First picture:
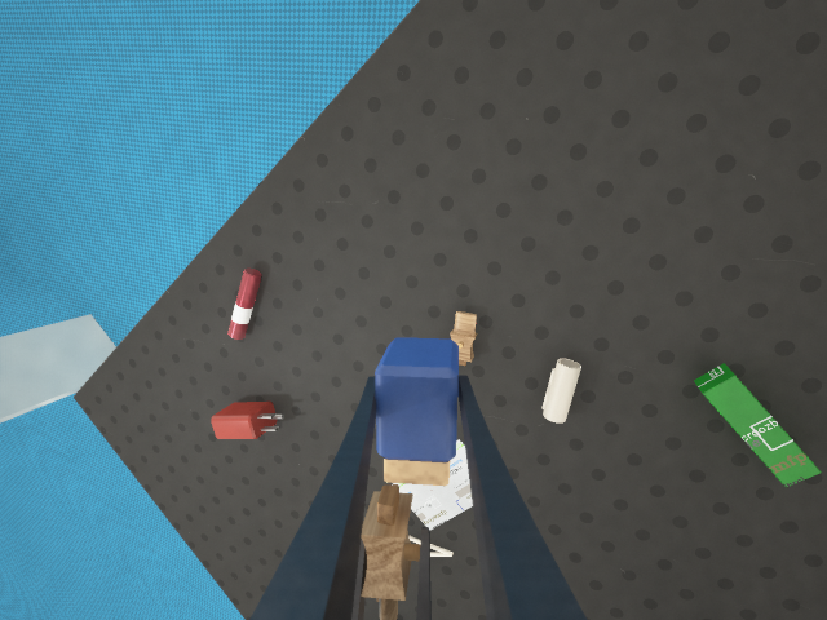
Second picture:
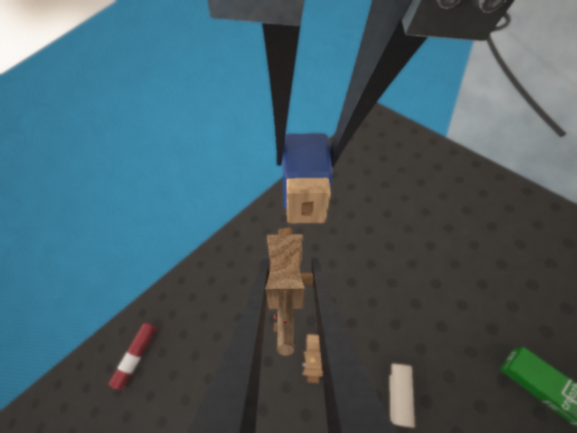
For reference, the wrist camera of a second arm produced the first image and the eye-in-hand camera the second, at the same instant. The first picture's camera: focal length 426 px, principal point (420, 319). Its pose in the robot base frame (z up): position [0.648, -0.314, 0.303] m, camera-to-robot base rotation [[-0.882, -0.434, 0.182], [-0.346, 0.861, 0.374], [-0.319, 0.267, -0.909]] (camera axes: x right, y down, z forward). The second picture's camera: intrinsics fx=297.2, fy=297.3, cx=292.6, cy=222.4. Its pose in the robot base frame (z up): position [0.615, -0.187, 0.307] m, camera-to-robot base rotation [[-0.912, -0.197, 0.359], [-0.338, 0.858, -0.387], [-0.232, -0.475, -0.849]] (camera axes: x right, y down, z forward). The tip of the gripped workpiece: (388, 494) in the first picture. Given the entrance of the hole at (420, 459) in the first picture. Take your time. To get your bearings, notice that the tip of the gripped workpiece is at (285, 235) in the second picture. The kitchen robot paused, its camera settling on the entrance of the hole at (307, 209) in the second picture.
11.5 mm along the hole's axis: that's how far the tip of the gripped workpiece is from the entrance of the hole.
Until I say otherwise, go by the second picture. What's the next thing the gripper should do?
Tilt the gripped workpiece's tail end 3° to the far side, pivoting on its tip. Move the gripped workpiece 8.8 mm right. Then push it straight in.
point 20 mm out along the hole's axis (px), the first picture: (419, 522)
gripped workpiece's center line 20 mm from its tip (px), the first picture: (388, 557)
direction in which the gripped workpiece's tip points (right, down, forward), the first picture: [0.01, -0.98, -0.20]
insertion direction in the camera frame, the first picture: [0.00, -0.97, -0.26]
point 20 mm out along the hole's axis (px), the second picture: (309, 255)
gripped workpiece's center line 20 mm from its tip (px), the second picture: (285, 285)
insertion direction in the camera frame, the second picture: [-0.02, -0.86, 0.51]
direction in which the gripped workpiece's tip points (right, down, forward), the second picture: [-0.02, -0.83, 0.56]
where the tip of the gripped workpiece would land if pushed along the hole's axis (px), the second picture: (285, 209)
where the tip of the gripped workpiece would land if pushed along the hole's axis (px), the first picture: (387, 457)
